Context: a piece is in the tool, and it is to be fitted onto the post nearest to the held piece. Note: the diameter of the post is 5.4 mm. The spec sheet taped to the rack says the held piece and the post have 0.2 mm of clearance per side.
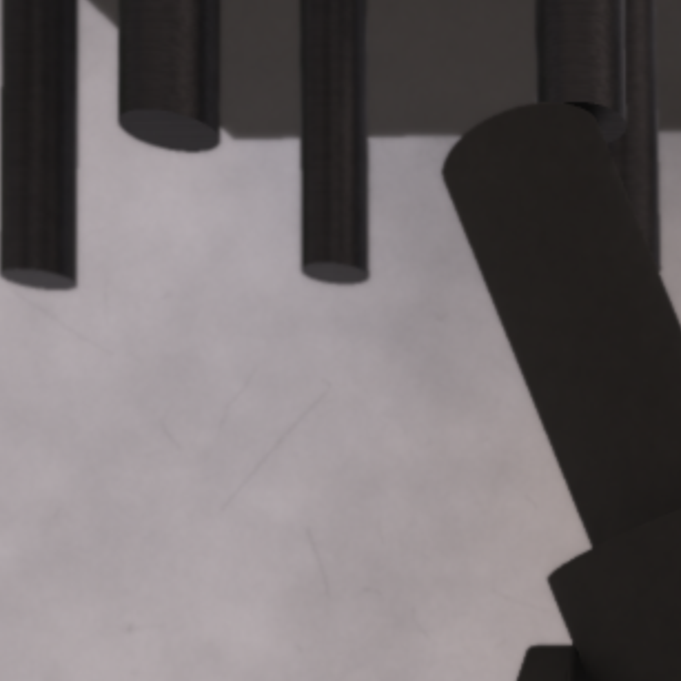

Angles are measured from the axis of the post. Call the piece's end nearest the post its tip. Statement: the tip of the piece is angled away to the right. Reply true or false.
false

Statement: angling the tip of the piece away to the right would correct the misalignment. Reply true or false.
true

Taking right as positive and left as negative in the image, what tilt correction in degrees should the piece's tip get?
21°

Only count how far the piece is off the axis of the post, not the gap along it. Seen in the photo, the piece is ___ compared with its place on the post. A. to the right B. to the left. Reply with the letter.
B
